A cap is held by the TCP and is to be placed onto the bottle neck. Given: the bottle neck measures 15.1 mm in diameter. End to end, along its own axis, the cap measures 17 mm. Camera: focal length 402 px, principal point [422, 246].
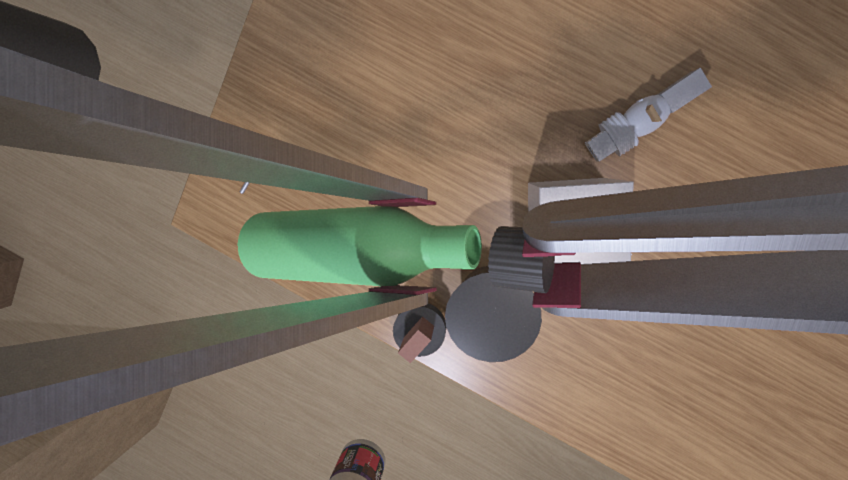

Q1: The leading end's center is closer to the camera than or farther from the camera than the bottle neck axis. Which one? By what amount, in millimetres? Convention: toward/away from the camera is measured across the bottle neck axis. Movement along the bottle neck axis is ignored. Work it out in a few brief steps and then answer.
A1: Leading end at [498, 256], bottle neck at [473, 247]
Gap along the axis ≈ 7.3 mm
Pushed straight on, it lands at [478, 255]
Its miss has a component of 4.9 px farther from the camera
Scale that way ≈ 1.13 px/mm
Offset = 4.9 / 1.13 = 4.3 mm
Answer: 4.3 mm farther

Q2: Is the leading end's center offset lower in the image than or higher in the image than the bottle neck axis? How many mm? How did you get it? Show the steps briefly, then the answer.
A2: Leading end at [498, 256], bottle neck at [473, 247]
Gap along the axis ≈ 7.3 mm
Pushed straight on, it lands at [478, 255]
Its miss has a component of 8.9 px down in the image
Scale that way ≈ 2.9 px/mm
Offset = 8.9 / 2.9 = 3.1 mm
Answer: 3.1 mm lower

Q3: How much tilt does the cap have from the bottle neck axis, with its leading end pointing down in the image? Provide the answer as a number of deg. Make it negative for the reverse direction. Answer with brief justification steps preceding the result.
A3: Leading end at [498, 256]
10 mm back along its center line: [528, 259]
If it were straight, that would be at [527, 257]
The difference has a component of 2.1 px down in the image
At about 3.05 px/mm, that's 2.1 / 3.05 = 0.7 mm
Its rear end leans asin(0.7 / 10) = 4° that way, so its leading end points up in the image
Answer: -4

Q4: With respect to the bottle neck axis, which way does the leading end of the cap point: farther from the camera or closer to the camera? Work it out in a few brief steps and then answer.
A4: Leading end at [498, 256]
10 mm back along its center line: [528, 259]
If it were straight, that would be at [527, 257]
The difference has a component of 0.3 px farther from the camera
At about 0.85 px/mm, that's 0.3 / 0.85 = 0.4 mm
Its rear end leans asin(0.4 / 10) = 2° that way, so its leading end points closer to the camera
Answer: Closer

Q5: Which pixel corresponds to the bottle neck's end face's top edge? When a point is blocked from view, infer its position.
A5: [474, 224]

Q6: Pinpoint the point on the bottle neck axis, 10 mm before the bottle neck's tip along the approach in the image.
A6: [502, 247]

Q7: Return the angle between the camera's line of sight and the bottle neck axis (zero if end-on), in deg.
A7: 67

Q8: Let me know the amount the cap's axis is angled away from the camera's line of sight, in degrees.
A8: 73

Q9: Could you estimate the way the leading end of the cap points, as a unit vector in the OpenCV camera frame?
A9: [-0.88, -0.08, 0.47]

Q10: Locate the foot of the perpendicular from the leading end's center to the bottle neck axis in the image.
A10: [494, 247]
